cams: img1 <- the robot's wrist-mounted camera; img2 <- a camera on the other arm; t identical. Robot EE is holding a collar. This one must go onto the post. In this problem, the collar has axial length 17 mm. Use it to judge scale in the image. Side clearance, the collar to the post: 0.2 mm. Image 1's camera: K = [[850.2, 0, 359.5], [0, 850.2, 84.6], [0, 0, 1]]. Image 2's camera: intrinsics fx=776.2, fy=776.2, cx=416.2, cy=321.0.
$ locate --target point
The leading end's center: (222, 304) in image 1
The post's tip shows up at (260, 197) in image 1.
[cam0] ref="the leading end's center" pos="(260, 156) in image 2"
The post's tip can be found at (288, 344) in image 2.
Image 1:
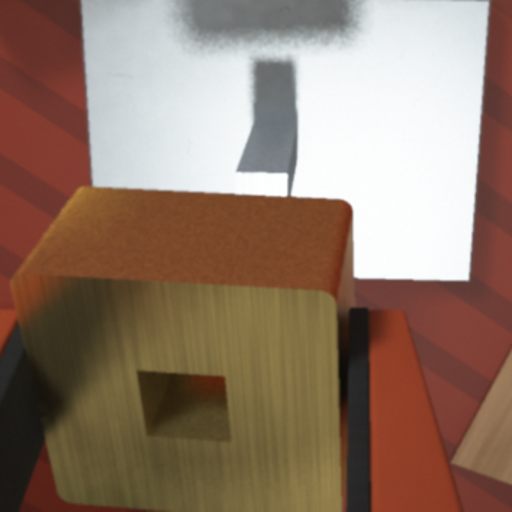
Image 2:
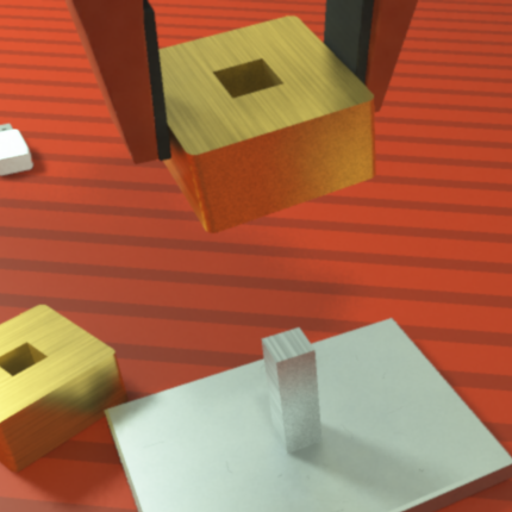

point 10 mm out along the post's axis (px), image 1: (254, 221)
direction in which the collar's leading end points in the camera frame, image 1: [0.10, -0.43, 0.90]
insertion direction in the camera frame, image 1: [0.00, -0.28, 0.96]
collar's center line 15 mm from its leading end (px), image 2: (249, 88)
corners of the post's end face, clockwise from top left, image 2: (261, 339), (299, 327), (315, 350), (276, 362)
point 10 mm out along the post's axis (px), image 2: (284, 309)
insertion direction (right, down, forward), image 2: [-0.02, 0.79, 0.61]
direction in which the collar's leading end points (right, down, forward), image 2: [-0.02, 0.66, 0.75]
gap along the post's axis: 44.7 mm
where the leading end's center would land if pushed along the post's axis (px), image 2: (280, 332)
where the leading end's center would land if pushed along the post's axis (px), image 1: (260, 172)

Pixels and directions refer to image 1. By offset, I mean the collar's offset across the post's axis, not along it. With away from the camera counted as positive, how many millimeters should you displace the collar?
4.7 mm

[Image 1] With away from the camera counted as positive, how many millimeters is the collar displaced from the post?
-4.7 mm

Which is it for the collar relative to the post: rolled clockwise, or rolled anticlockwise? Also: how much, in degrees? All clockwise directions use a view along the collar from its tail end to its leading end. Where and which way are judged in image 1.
anticlockwise, 2°

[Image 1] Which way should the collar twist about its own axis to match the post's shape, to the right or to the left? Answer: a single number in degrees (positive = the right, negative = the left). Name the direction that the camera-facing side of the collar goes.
2

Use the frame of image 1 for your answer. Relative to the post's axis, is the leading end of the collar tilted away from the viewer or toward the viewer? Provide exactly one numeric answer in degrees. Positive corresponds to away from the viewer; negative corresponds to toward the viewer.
-10
